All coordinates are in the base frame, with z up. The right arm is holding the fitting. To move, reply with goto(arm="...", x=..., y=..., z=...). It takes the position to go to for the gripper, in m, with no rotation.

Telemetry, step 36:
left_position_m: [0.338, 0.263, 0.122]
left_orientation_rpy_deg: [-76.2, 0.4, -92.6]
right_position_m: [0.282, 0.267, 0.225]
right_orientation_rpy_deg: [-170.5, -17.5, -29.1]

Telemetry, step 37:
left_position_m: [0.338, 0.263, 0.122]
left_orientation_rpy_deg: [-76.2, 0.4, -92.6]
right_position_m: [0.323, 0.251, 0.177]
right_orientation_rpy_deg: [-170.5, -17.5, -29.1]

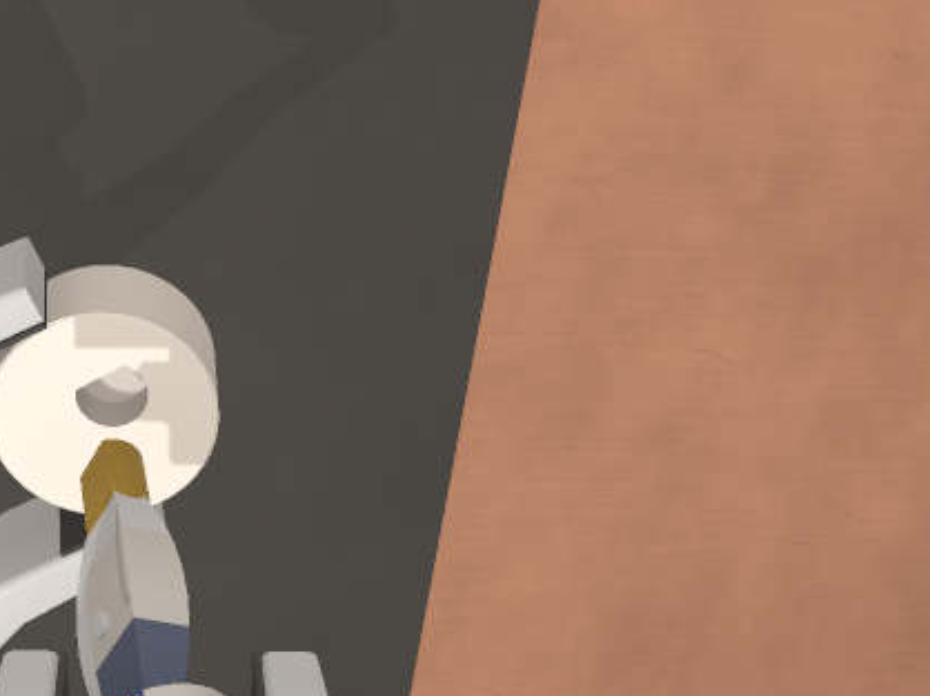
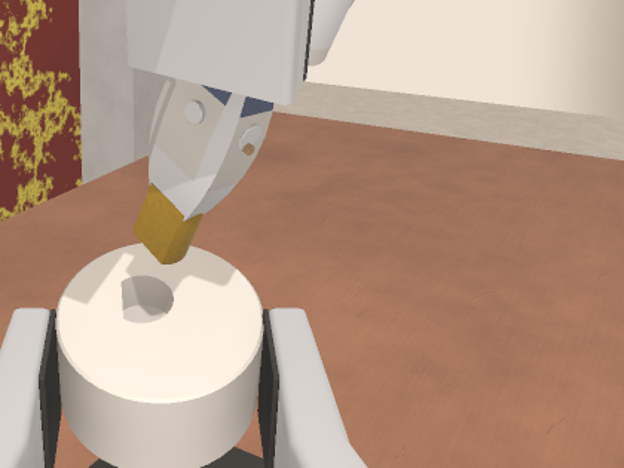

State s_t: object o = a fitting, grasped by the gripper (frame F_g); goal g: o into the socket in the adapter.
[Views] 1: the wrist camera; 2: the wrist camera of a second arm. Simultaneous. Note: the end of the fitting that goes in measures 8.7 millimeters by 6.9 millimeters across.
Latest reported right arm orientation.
[-170.5, -17.5, -29.1]

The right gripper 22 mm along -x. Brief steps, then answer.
Now at [0.323, 0.251, 0.177]
Move by [-0.022, 0.000, 0.000]
x: 0.323 - 0.022 = 0.301
y: 0.251 + 0.000 = 0.251
z: 0.177 + 0.000 = 0.177
Final answer: goto(arm="right", x=0.301, y=0.251, z=0.177)

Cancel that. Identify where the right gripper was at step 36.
[0.282, 0.267, 0.225]
